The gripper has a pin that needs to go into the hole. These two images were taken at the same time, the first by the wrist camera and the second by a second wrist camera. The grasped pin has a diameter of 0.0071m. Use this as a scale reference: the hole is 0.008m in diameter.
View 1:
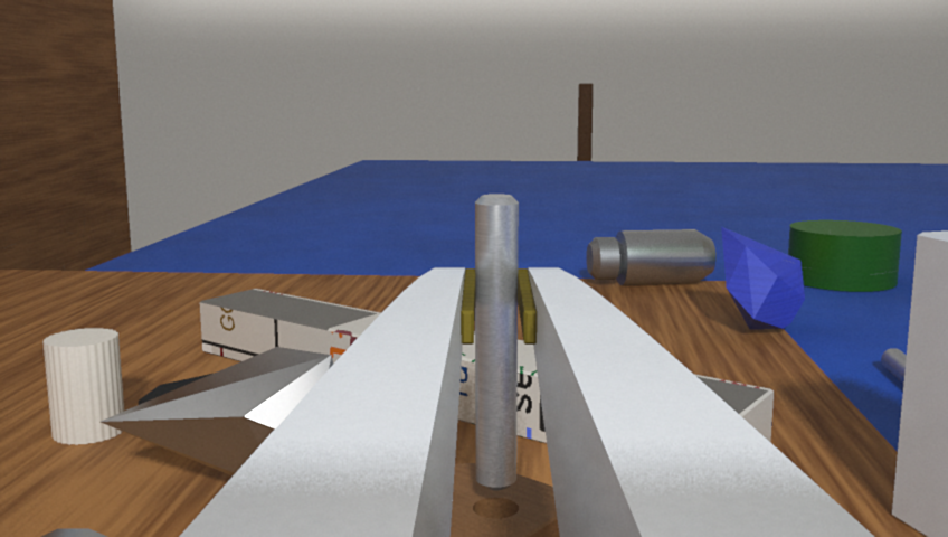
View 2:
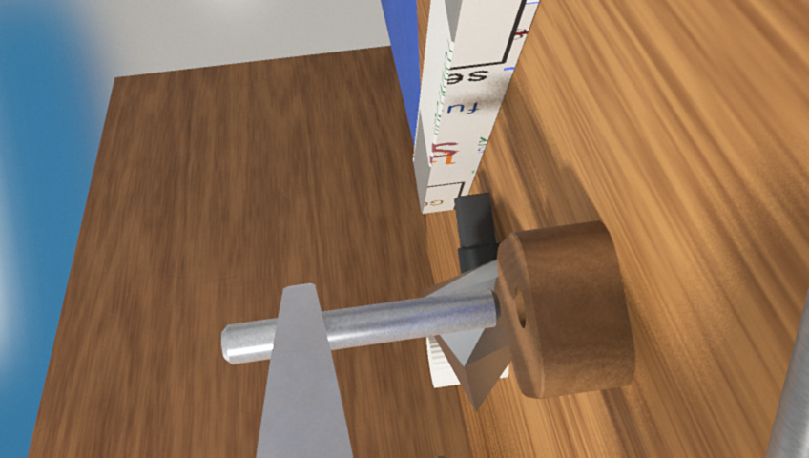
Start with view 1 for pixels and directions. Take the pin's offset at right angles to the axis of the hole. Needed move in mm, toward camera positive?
0.8 mm
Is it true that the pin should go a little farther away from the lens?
No
